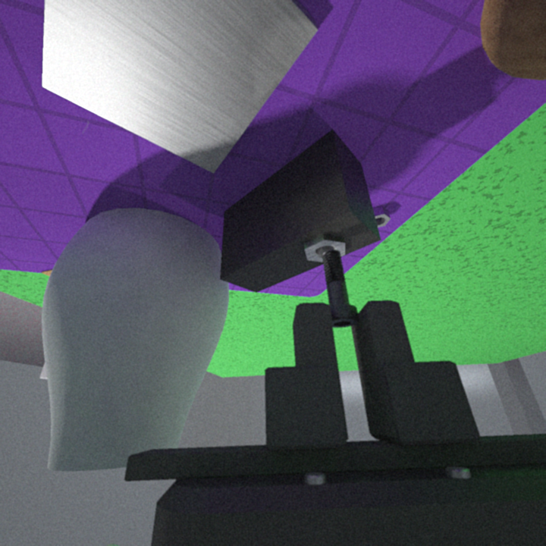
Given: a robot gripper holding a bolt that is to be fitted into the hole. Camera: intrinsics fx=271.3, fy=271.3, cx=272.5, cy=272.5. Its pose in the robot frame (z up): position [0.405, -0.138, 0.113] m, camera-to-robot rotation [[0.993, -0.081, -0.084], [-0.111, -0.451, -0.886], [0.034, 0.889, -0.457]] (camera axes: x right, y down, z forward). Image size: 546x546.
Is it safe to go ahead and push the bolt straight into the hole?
No. Shift the bolt 0.0023 m left and 0.0048 m to the far side. Then slide it straight in.

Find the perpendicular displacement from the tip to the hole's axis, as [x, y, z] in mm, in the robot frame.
[-1.6, -5.1, 0.0]

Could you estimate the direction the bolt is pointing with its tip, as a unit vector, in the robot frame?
[0.00, -0.02, -1.00]

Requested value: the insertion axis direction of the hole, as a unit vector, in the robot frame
[0.00, 0.00, -1.00]

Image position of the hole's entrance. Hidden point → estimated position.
(325, 252)

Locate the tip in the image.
(331, 254)

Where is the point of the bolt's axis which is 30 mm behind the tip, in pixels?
(342, 322)

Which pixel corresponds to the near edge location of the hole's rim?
(324, 247)

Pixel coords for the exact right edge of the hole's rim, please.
(335, 250)

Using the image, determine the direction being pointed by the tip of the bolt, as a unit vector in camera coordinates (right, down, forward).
[-0.03, -0.88, 0.47]

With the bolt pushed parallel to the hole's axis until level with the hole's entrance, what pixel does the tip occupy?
(329, 245)

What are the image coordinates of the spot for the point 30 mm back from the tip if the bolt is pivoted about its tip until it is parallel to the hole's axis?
(341, 323)
